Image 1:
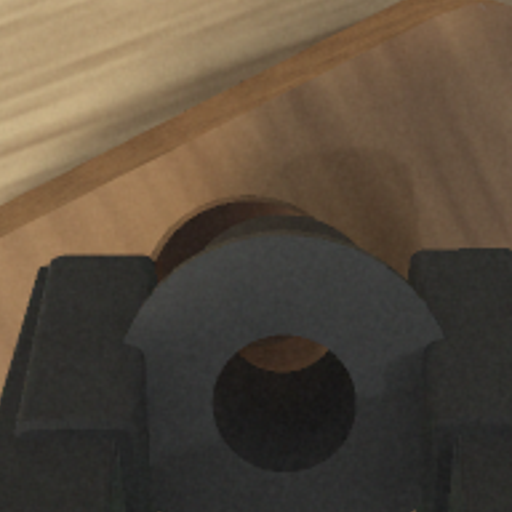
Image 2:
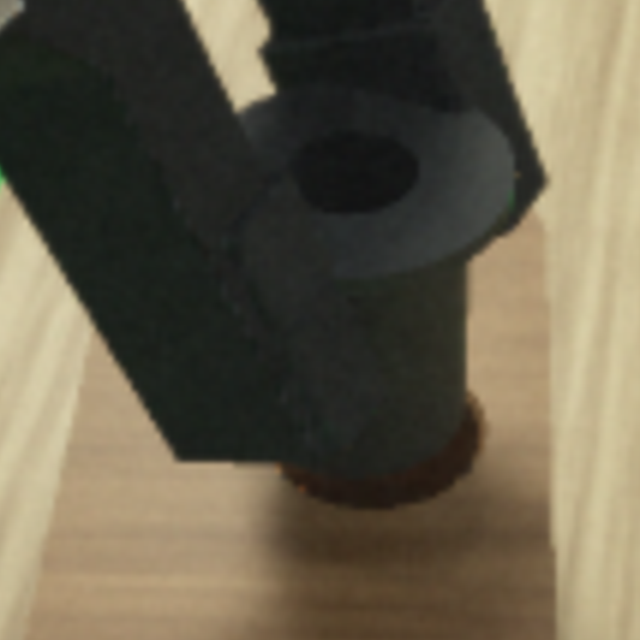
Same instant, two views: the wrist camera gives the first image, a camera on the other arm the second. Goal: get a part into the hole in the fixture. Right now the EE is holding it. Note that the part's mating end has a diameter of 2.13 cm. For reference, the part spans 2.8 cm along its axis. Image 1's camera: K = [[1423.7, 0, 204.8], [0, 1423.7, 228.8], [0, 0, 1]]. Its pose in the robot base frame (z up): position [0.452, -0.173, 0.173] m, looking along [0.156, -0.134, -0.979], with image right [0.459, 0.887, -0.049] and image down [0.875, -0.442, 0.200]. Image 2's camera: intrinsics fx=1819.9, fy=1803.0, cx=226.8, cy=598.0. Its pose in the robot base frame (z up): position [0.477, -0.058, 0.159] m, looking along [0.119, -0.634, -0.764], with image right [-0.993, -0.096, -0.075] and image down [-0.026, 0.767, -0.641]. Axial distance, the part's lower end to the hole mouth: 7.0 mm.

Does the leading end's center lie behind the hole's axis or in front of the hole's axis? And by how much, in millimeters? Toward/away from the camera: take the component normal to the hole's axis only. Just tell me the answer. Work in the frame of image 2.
In front, 3 mm
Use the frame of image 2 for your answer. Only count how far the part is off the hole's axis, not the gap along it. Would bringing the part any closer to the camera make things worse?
Yes
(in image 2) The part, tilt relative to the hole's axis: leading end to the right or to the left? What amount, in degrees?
0°
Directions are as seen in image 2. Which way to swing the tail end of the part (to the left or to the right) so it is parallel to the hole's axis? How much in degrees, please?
0°
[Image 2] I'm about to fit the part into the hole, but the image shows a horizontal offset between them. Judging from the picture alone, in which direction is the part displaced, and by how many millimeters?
Left, 2 mm.
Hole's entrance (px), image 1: (247, 300)
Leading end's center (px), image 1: (281, 315)
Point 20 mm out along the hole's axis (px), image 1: (243, 353)
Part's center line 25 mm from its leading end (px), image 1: (283, 391)
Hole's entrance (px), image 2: (374, 428)
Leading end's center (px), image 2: (357, 402)
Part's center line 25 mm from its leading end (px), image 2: (351, 202)
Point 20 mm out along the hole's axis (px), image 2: (372, 280)
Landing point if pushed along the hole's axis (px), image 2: (359, 451)
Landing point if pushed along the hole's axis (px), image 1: (281, 299)
